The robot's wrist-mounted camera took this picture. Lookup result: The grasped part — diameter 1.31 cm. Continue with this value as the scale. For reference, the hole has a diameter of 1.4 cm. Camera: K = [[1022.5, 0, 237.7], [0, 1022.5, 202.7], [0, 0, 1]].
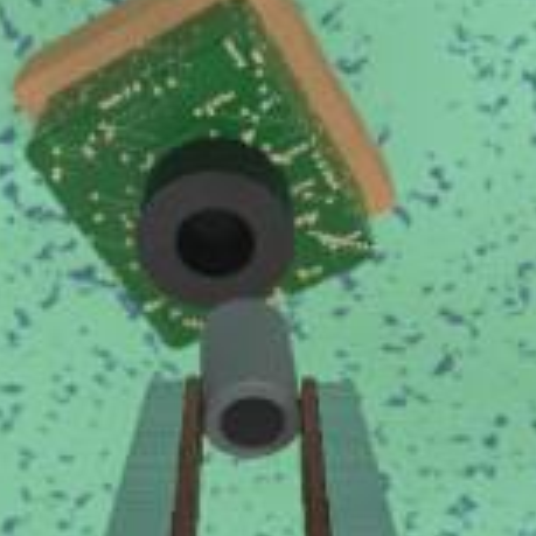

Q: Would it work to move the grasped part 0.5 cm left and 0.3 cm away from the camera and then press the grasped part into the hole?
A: Not yet. Swing the grasped part's back end 3.5° left, pivoting on its leading end. Then make that move, and slide it straight in.
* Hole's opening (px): (215, 243)
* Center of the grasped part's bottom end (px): (244, 336)
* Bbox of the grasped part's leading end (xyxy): [199, 298, 290, 371]
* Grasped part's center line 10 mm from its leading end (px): (248, 380)
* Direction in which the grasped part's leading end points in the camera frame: [-0.05, -0.49, 0.87]
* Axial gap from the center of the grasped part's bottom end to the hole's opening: 3.1 cm
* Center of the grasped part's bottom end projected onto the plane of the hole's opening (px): (245, 230)
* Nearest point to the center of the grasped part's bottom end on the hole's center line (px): (208, 351)
